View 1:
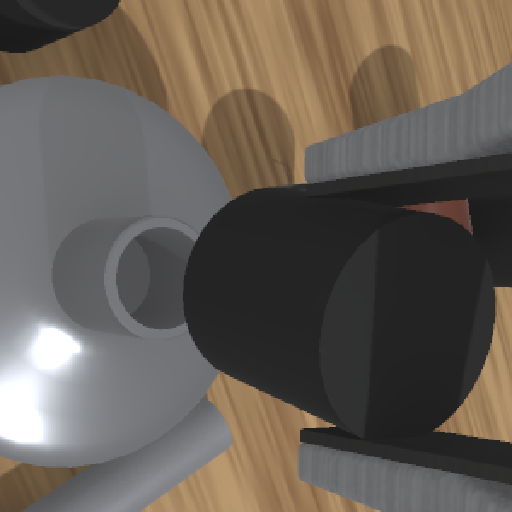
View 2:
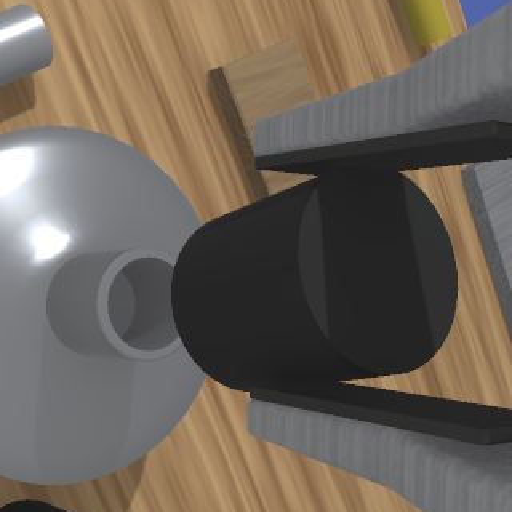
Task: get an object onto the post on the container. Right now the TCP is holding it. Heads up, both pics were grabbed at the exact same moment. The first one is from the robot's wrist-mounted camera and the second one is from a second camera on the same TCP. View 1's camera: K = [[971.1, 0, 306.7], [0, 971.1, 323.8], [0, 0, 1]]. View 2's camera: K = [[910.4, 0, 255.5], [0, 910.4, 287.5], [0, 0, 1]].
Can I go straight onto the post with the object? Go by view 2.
Not yet. Tilt the object's tail end 8° down in the image, pivoting on its leading end. Then guide it straight on.
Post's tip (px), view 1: (163, 278)
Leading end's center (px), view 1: (267, 285)
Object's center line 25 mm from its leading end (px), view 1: (399, 326)
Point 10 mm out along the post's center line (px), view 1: (197, 280)
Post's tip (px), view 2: (149, 304)
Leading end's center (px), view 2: (247, 302)
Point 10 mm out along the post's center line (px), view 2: (182, 303)
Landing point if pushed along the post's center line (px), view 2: (149, 303)
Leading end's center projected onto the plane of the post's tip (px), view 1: (164, 279)
